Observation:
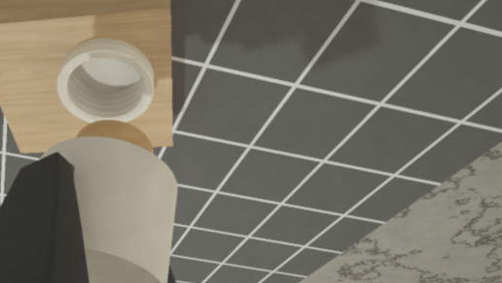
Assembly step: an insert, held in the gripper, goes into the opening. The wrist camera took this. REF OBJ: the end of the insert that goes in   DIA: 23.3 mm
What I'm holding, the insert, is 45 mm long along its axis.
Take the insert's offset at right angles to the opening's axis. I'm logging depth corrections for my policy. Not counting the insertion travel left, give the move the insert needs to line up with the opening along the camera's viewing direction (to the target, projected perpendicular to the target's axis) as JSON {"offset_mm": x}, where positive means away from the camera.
{"offset_mm": 7.3}
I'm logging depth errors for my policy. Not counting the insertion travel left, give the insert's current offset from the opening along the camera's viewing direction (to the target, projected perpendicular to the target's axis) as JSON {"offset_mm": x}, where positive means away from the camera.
{"offset_mm": -7.3}
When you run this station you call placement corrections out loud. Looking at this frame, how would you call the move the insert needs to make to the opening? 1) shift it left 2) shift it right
1
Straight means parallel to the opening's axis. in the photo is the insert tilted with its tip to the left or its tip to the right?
right
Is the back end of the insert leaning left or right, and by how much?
Left, 6°
